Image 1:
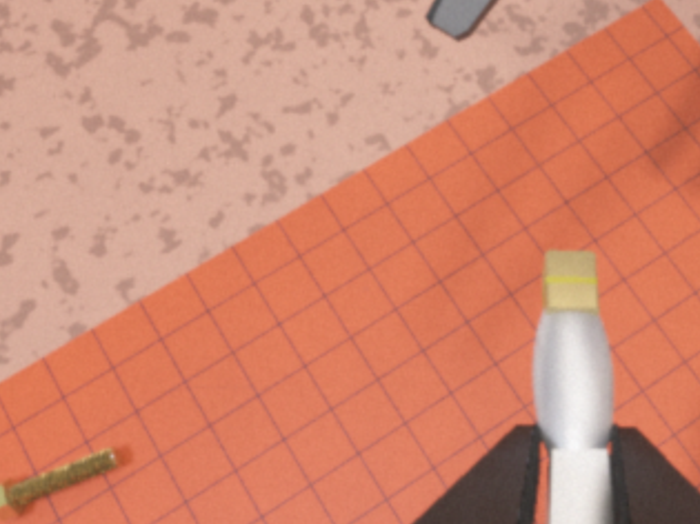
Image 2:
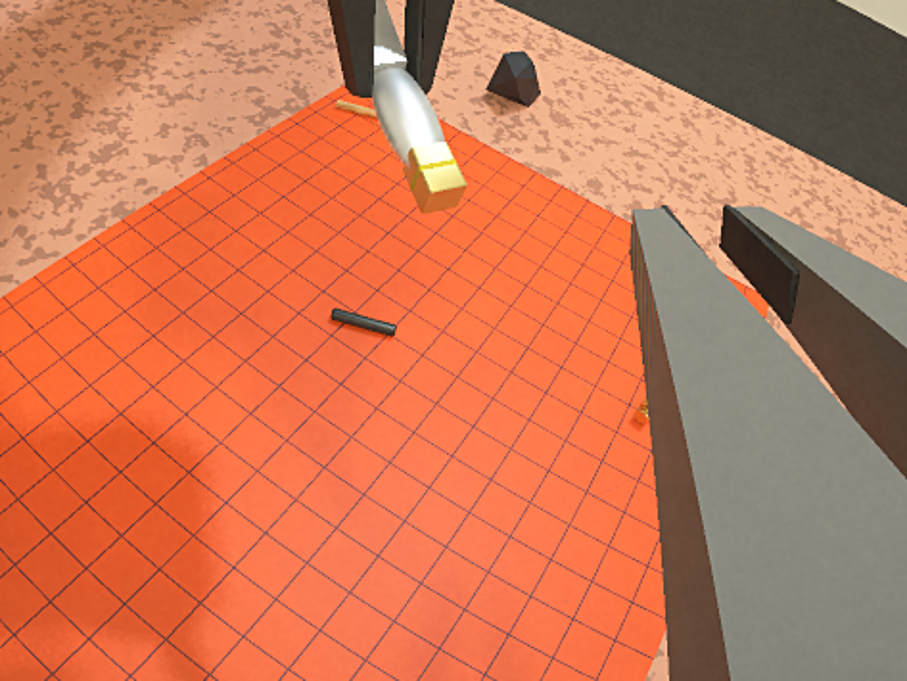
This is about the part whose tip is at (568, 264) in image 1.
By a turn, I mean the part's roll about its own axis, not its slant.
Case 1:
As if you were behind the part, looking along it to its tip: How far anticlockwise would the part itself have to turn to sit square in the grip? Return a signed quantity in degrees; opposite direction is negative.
+6
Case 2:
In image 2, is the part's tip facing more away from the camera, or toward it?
toward
